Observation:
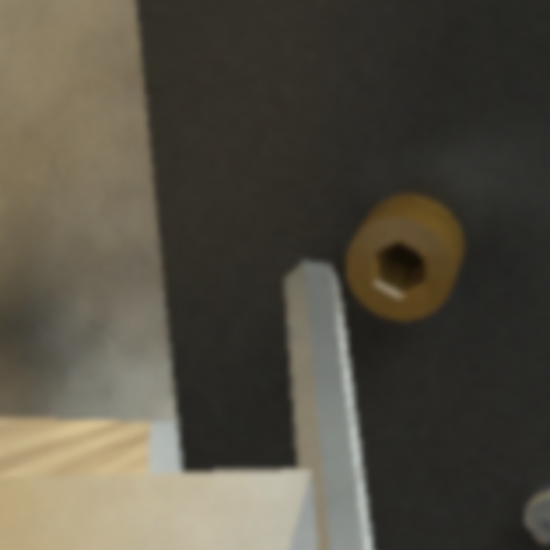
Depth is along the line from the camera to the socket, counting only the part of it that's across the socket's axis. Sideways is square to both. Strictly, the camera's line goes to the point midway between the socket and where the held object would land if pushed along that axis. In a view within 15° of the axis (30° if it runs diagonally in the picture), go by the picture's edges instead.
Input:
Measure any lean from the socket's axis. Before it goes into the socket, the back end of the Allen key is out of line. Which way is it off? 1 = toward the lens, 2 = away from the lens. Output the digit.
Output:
2
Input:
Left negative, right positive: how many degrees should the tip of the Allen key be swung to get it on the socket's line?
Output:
21°
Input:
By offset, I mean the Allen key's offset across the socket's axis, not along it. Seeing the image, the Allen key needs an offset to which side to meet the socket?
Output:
The right
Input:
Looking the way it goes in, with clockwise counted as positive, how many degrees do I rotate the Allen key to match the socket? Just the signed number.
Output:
+13
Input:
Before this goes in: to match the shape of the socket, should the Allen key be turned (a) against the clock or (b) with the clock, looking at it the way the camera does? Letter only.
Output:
b
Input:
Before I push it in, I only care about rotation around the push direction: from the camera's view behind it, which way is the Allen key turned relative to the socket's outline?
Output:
Counterclockwise
